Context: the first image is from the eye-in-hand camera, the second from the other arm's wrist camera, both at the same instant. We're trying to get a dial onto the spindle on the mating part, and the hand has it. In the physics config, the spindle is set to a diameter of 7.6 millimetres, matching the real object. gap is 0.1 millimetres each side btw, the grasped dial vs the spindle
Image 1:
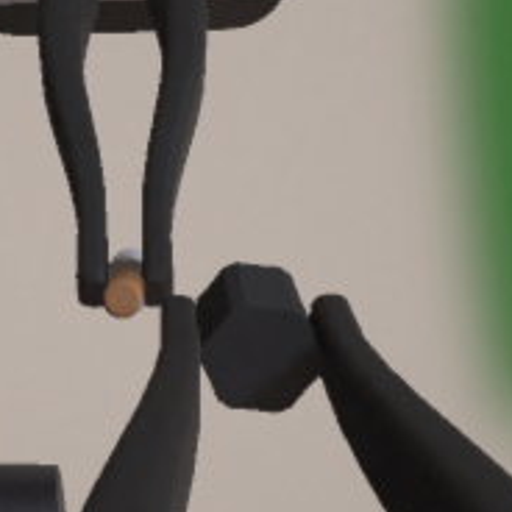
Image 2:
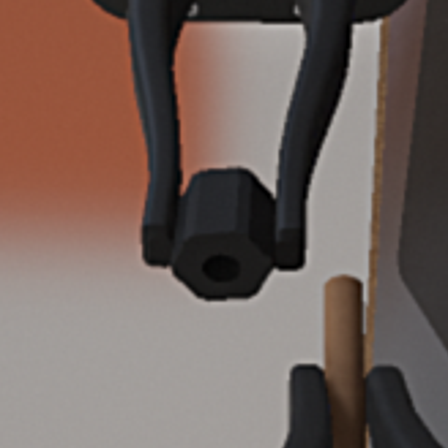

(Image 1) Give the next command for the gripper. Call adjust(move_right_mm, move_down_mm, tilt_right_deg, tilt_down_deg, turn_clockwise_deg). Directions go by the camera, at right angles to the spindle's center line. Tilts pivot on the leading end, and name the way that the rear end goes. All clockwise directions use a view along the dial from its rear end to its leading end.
adjust(-23.8, -1.9, 0, -19, 0)
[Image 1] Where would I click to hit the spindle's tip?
(122, 299)
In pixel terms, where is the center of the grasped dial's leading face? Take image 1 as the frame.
(250, 311)
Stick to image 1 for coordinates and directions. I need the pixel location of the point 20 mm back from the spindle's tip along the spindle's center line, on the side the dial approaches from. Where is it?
(118, 308)
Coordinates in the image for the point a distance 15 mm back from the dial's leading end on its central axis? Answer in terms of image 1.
(258, 347)
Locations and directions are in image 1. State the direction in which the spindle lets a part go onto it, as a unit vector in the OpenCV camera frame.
[0.05, -0.01, 1.00]
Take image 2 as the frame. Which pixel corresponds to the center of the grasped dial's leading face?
(221, 268)
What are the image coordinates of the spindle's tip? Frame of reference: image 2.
(343, 281)
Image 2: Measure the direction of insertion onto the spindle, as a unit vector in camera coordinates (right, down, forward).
[-0.05, 0.91, -0.41]
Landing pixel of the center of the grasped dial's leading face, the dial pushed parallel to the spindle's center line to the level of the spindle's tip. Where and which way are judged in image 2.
(221, 283)
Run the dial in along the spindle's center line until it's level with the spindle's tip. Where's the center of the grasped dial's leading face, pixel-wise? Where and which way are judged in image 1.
(248, 309)
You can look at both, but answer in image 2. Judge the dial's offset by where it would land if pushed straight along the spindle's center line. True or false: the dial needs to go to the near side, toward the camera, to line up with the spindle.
True
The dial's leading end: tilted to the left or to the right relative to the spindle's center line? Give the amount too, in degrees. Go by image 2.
0.0°
